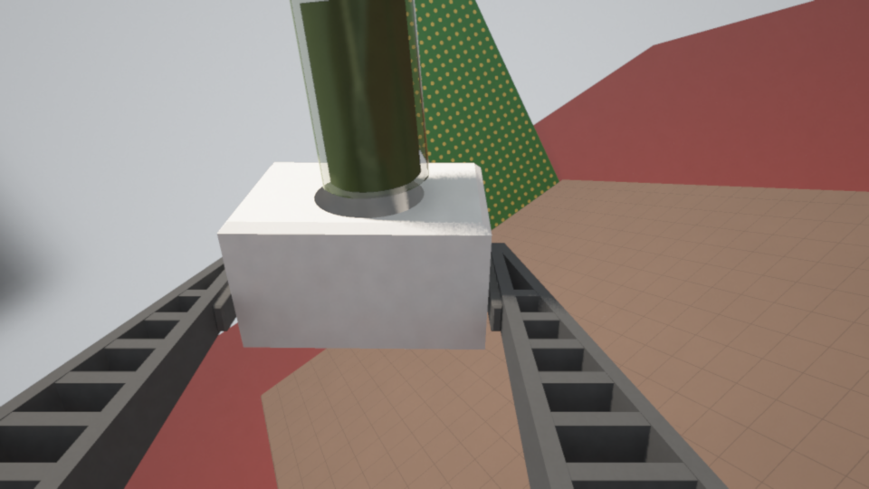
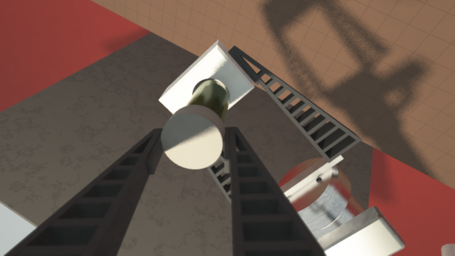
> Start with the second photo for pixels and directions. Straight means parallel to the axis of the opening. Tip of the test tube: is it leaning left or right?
Right.
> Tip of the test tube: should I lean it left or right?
Left.
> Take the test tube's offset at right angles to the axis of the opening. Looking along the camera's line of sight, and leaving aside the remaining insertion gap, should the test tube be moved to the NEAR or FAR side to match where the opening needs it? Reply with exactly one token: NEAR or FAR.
FAR
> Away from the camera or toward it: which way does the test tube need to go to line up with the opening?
away
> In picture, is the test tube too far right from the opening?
Yes
